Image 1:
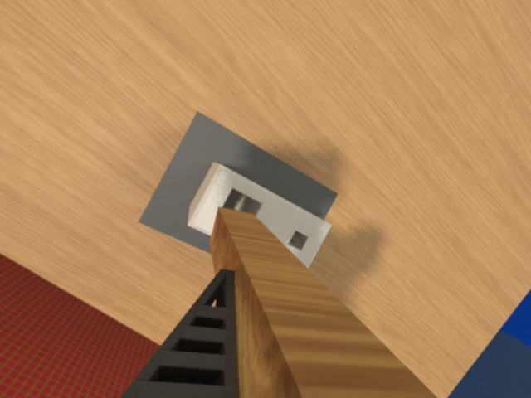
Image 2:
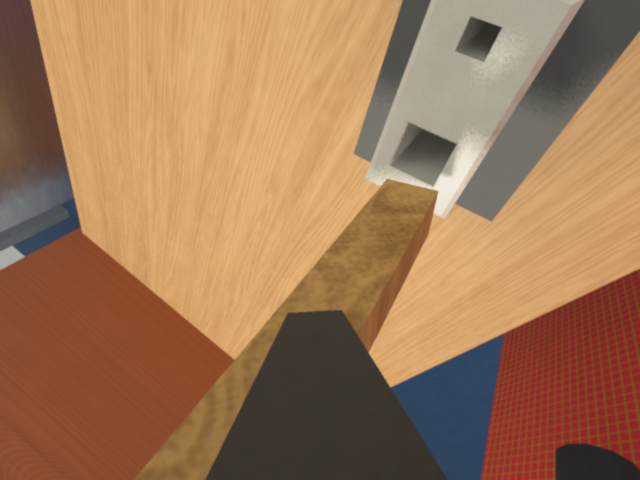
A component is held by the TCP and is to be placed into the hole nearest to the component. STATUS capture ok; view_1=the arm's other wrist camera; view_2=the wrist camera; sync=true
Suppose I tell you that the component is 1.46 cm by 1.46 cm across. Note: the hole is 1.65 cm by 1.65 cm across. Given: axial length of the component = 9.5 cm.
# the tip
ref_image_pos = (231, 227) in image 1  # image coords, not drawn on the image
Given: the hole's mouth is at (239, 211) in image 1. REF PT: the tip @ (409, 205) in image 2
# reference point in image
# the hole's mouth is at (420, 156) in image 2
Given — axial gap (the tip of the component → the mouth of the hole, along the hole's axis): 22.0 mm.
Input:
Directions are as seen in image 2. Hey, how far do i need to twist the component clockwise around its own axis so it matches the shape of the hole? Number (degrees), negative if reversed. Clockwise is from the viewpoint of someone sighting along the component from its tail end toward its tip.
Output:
15

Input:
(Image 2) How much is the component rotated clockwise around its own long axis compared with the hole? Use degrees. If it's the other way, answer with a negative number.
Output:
-15

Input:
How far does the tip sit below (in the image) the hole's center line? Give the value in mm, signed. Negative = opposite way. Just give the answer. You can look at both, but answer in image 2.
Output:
5.7

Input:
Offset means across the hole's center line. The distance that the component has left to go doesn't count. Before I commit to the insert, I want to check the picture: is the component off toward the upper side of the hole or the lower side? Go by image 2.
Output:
It's off toward the lower side in the picture.

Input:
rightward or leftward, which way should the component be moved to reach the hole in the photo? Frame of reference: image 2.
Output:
leftward

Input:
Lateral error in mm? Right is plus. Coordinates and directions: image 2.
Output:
3.9 mm
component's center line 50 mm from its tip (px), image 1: (257, 278)
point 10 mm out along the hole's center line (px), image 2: (411, 168)
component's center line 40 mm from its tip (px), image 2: (350, 295)
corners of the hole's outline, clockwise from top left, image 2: (408, 123), (456, 144), (432, 187), (389, 166)
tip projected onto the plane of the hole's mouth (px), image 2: (429, 174)
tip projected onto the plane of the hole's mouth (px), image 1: (226, 216)
